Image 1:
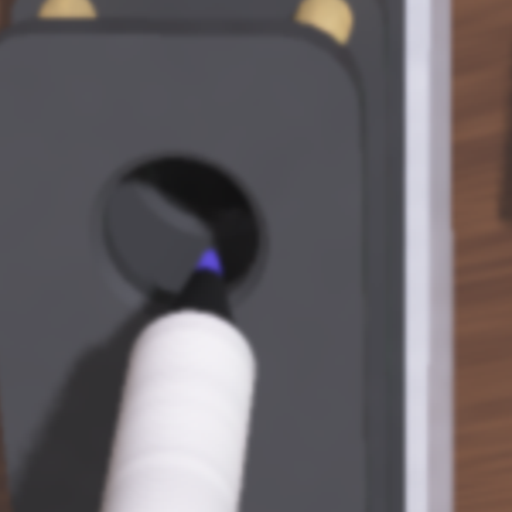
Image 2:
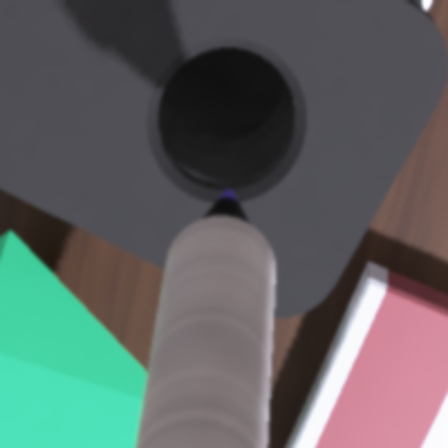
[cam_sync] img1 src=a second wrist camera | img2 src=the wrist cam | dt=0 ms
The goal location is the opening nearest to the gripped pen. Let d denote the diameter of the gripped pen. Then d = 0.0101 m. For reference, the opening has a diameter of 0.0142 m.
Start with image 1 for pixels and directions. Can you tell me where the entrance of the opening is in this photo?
(178,238)

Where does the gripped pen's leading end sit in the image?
(210,256)

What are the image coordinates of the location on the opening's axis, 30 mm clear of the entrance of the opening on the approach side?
(114,404)

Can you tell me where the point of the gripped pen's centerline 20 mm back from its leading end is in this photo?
(191,376)

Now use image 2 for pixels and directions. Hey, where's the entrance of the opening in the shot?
(226,123)

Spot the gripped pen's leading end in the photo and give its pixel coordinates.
(228,194)

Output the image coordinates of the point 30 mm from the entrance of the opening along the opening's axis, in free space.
(237,217)

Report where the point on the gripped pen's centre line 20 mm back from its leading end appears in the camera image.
(220,275)

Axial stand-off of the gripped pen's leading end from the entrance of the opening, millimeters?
7.8 mm

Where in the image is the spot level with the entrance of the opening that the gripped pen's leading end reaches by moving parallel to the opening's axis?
(226,171)

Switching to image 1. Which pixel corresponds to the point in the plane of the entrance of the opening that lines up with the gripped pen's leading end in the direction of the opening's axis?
(224,216)

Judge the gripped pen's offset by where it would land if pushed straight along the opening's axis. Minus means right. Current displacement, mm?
-3.1 mm

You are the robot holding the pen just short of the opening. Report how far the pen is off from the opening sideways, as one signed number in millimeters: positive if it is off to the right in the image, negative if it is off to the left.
+3.1 mm

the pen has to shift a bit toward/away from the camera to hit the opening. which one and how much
away, 3.6 mm
